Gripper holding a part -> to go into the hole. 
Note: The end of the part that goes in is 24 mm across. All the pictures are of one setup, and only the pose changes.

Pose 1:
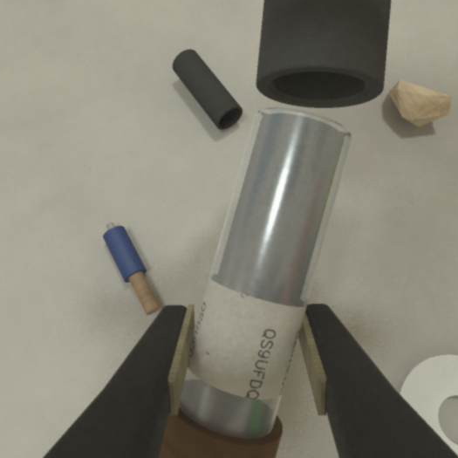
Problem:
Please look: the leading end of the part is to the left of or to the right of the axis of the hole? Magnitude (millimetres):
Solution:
left, 2.7 mm

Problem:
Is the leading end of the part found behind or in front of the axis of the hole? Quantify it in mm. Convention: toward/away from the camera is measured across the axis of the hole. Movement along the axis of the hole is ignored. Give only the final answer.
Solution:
in front, 13.4 mm

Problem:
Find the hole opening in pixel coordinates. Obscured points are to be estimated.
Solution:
(317, 90)

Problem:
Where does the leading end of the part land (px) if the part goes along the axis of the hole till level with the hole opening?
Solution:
(308, 71)

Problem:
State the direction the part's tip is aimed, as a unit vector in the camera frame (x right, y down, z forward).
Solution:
[0.27, -0.96, 0.01]

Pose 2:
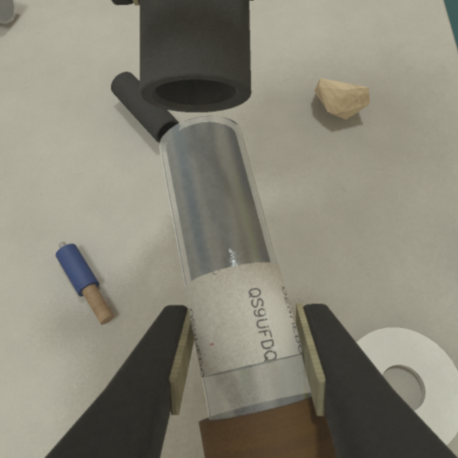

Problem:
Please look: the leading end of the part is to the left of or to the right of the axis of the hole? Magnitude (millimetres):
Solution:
right, 1.2 mm

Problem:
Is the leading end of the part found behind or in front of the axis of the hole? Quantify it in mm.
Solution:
in front, 7.1 mm

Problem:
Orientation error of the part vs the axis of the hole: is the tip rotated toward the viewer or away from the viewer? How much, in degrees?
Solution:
away, 19°

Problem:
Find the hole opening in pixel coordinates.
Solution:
(196, 96)

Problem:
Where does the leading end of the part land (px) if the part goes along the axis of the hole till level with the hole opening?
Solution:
(199, 88)

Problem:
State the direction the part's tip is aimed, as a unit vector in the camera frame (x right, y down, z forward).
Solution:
[-0.21, -0.90, 0.38]

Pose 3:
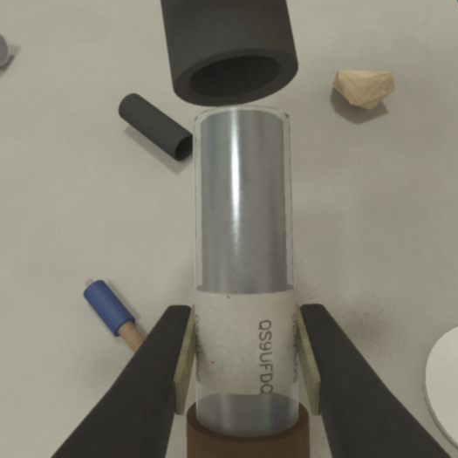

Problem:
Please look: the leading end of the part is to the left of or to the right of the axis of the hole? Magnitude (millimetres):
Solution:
left, 0.1 mm

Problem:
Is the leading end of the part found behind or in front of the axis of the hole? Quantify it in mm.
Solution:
in front, 7.1 mm

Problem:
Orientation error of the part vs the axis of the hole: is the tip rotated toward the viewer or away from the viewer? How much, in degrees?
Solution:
toward, 4°

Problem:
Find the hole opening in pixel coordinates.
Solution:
(235, 81)

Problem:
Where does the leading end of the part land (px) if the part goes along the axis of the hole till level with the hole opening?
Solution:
(233, 69)

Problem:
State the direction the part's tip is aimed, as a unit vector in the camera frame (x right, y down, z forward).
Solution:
[-0.02, -1.00, 0.06]

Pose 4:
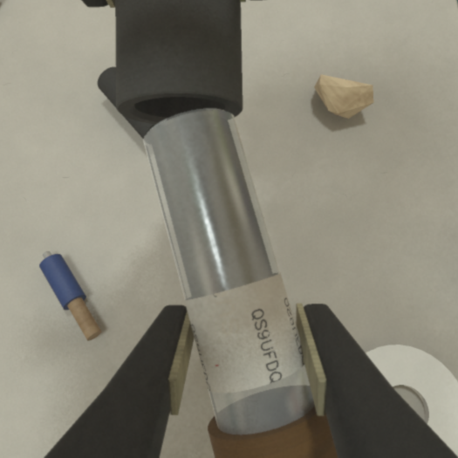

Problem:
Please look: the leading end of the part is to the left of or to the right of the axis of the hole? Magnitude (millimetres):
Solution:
right, 2.1 mm

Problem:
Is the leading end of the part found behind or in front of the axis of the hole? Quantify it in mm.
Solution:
in front, 6.3 mm

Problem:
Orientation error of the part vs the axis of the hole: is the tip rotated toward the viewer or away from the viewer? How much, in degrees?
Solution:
away, 7°

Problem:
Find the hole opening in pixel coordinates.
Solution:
(180, 111)

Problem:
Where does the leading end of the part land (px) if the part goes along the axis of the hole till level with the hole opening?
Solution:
(188, 105)

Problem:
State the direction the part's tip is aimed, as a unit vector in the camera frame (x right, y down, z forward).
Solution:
[-0.27, -0.95, 0.14]
